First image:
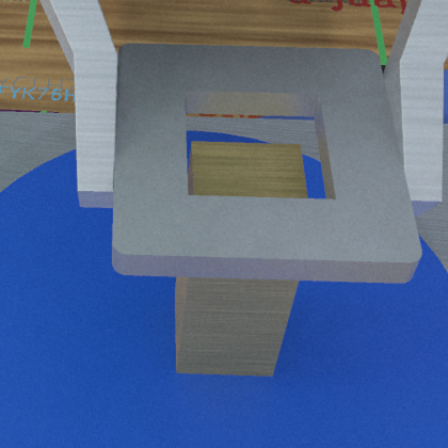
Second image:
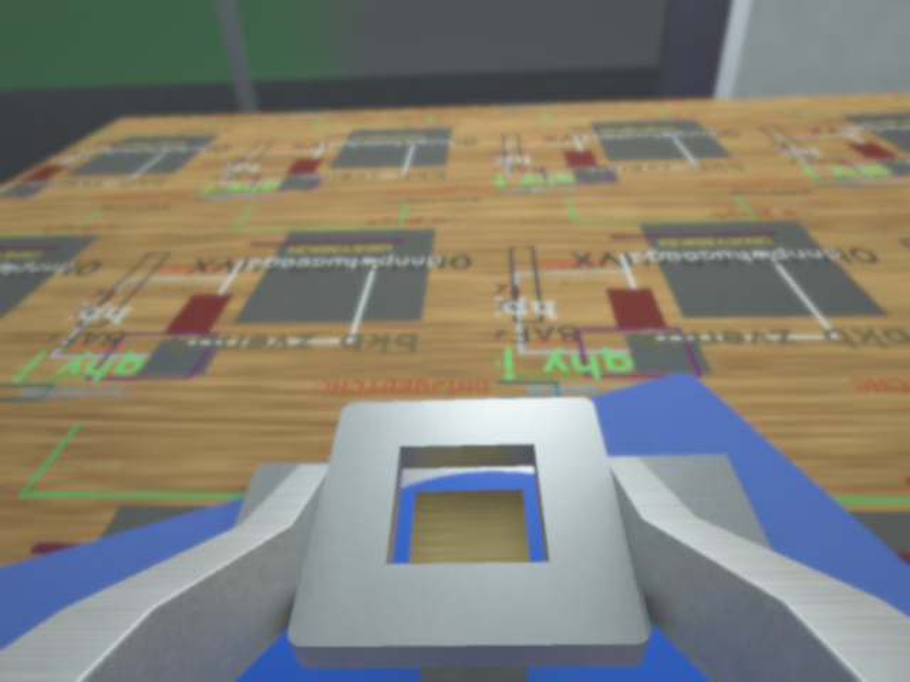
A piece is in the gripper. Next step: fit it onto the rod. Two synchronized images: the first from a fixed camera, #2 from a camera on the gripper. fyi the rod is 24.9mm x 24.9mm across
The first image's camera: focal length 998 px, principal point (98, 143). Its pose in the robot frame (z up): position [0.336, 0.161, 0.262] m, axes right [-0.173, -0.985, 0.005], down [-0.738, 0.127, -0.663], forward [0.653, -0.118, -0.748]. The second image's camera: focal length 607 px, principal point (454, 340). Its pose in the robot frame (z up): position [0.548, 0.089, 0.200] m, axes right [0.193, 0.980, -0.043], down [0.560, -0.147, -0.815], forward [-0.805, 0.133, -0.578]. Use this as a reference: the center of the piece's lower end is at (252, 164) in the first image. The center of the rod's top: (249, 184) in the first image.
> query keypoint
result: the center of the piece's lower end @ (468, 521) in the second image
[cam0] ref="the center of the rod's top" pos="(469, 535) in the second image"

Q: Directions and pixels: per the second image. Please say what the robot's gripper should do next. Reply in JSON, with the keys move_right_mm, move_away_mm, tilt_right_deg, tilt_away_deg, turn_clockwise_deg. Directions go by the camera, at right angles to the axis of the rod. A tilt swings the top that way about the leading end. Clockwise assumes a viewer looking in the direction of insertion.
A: {"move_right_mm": 0.0, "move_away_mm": 0.9, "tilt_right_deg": 0, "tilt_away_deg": 0, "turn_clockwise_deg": 0}
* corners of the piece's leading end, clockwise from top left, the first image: (117, 65), (370, 72), (415, 284), (111, 275)
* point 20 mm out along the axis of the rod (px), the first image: (261, 123)
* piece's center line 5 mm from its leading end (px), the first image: (255, 149)
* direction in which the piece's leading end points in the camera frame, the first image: [0.00, 0.67, 0.75]
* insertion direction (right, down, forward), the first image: [0.00, 0.66, 0.75]
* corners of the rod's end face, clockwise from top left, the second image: (415, 491), (522, 489), (532, 587), (406, 588)
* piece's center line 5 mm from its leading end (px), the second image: (467, 505)
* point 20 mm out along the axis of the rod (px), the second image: (466, 470)
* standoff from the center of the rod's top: 5.7 mm
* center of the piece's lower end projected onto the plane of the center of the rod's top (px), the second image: (469, 538)
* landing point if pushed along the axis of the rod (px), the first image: (249, 181)
